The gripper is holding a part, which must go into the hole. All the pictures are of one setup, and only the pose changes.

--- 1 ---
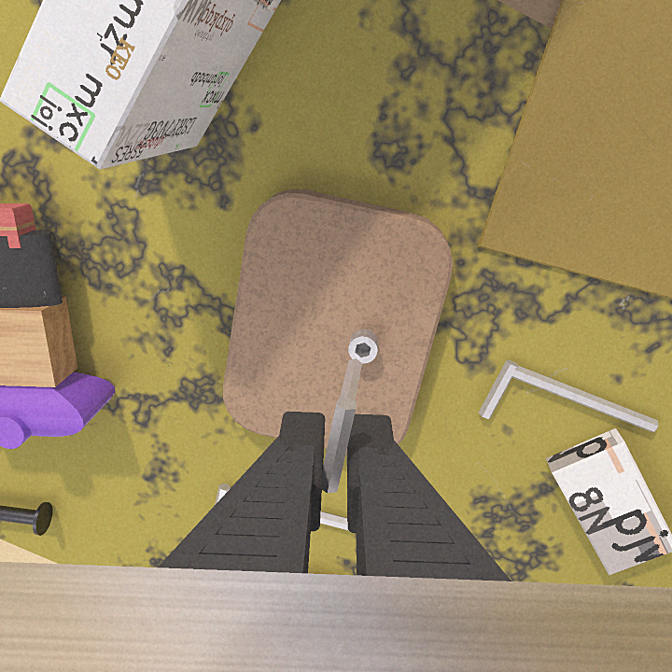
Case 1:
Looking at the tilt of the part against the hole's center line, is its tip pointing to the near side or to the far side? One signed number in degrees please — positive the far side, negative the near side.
-4
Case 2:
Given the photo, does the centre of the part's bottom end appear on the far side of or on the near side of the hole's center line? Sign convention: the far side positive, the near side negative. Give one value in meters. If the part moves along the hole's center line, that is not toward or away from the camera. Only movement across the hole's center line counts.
0.0000
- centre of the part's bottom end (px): (354, 365)
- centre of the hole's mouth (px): (362, 350)

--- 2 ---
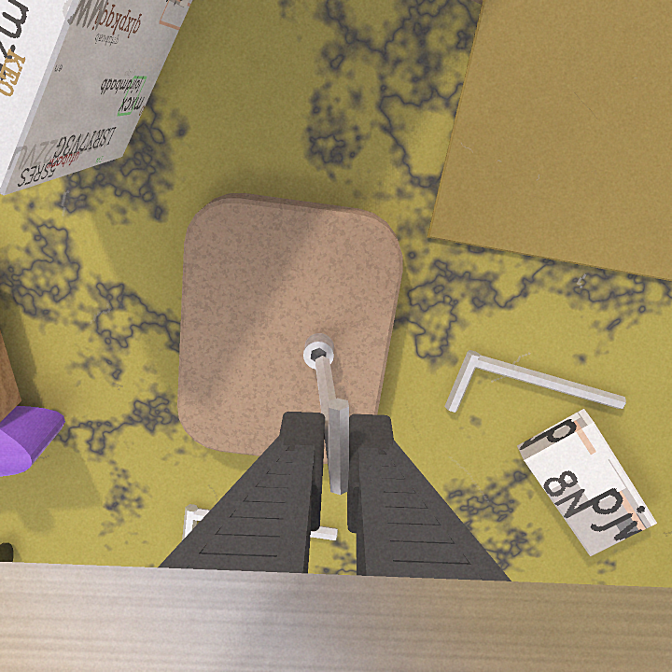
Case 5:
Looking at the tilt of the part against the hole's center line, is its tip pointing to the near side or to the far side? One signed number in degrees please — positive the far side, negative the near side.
-3
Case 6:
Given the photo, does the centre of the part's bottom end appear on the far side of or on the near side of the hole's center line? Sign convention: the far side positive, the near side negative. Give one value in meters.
0.0002
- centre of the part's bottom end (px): (322, 362)
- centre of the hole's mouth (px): (318, 355)

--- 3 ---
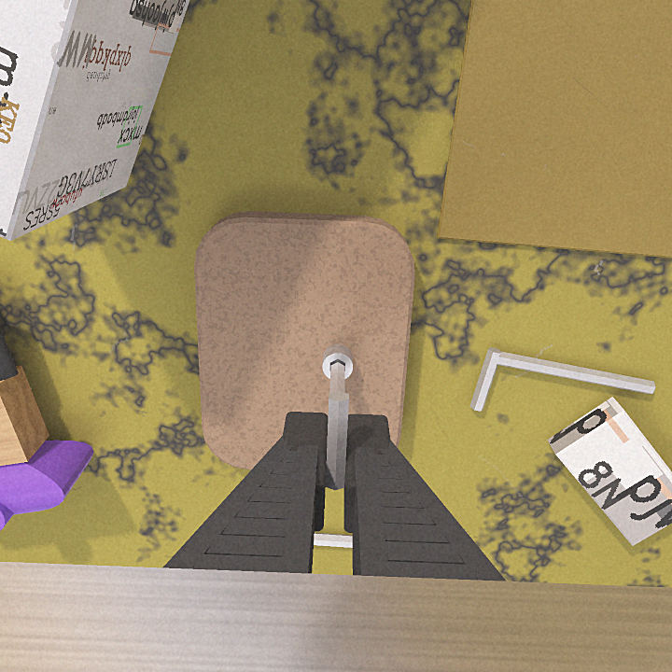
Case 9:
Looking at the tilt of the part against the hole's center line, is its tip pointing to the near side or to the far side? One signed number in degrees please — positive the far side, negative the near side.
0
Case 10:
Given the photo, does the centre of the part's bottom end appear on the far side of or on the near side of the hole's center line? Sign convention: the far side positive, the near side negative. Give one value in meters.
0.0000
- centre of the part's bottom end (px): (337, 368)
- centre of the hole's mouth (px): (337, 367)

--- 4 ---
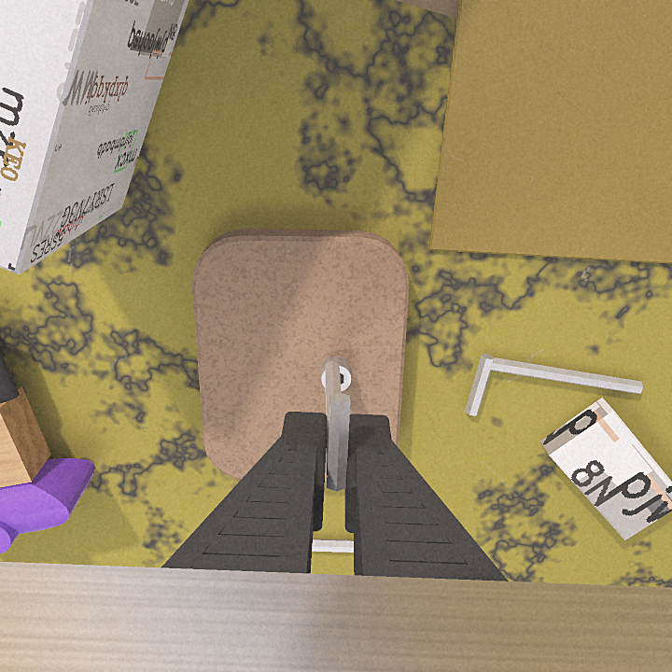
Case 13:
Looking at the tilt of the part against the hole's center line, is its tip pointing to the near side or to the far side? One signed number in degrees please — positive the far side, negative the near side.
0
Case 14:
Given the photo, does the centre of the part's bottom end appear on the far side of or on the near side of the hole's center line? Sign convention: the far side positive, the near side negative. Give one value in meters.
-0.0045
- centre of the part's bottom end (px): (332, 367)
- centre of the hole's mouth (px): (336, 379)

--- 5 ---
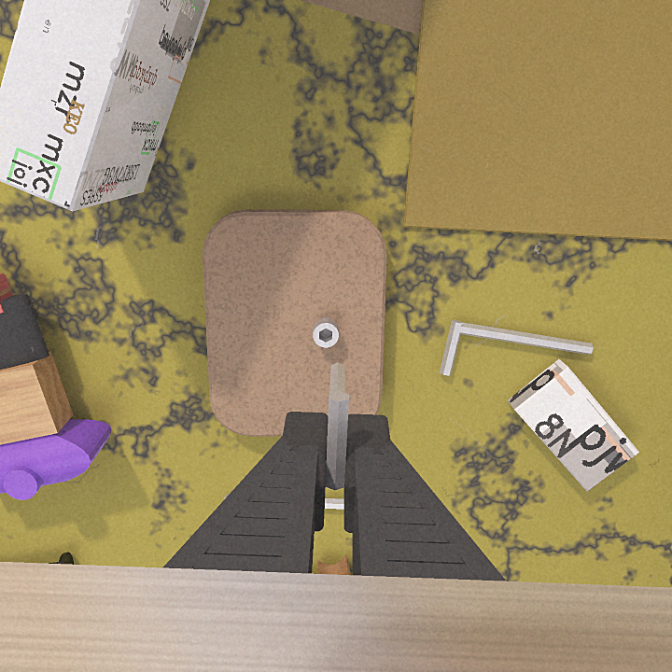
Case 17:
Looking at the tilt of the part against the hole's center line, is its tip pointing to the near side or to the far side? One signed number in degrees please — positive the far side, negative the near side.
-5
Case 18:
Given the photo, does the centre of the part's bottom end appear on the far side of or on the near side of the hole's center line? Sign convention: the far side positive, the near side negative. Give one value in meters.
-0.0005
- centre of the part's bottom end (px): (337, 368)
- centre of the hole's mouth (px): (325, 335)

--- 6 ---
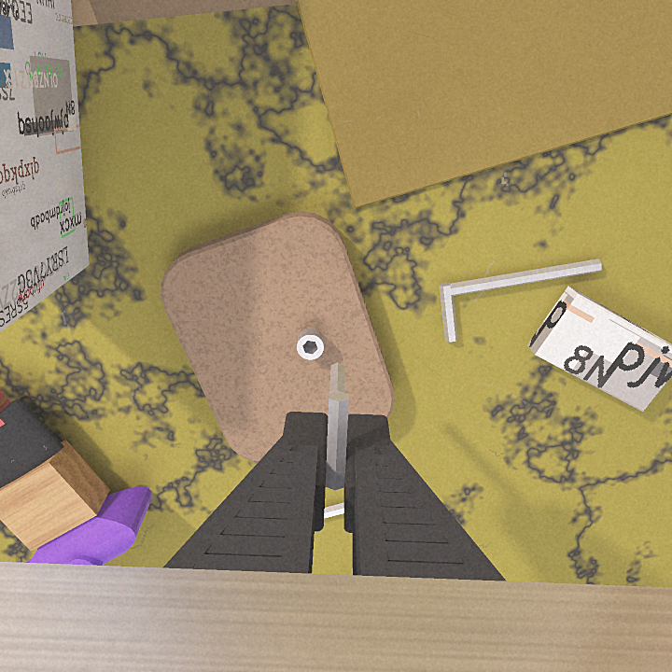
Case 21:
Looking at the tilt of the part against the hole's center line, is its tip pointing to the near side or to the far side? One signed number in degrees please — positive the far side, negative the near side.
-1
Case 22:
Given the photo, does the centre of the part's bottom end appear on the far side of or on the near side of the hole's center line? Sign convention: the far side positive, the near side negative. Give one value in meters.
-0.0030
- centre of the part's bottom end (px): (337, 368)
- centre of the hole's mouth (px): (310, 347)

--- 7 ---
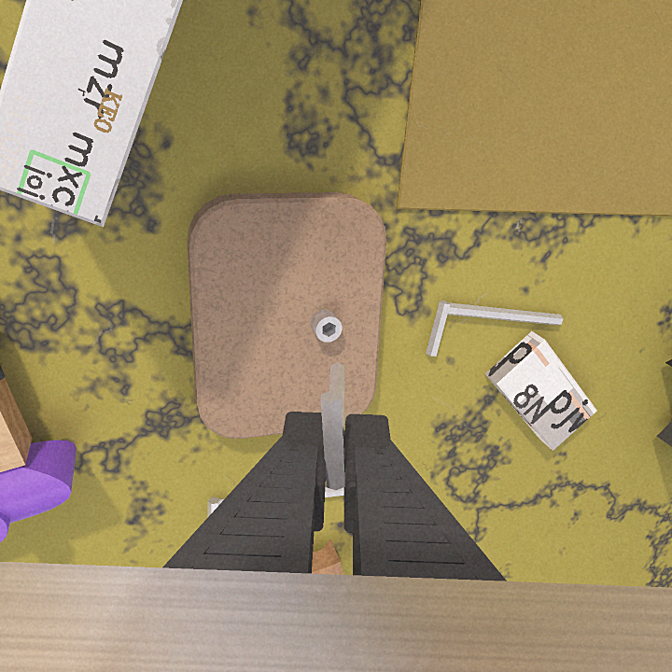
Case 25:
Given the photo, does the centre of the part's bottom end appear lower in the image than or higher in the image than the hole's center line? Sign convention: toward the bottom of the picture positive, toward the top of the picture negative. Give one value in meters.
0.0016
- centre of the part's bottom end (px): (337, 368)
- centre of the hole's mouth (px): (329, 329)

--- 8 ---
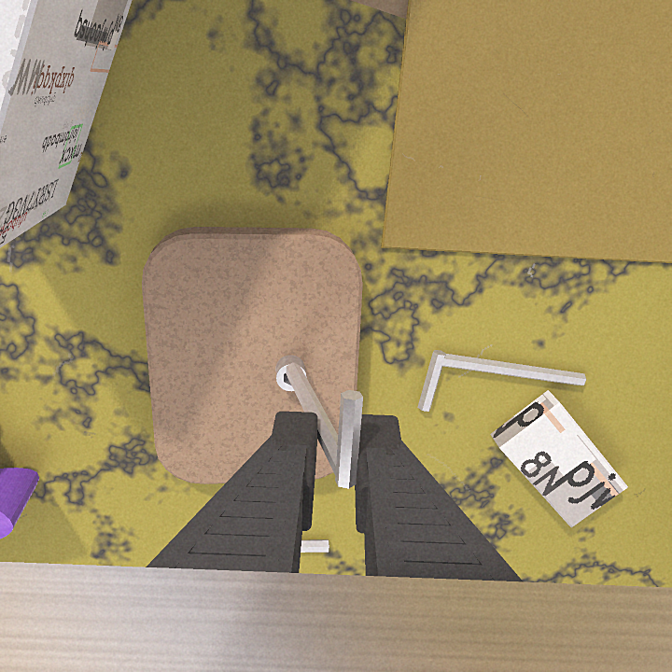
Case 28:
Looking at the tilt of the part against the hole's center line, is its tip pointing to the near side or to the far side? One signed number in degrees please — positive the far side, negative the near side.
-1
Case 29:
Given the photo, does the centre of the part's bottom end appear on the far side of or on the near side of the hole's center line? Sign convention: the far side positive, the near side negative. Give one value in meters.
-0.0038
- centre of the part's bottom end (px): (292, 369)
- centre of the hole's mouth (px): (291, 377)
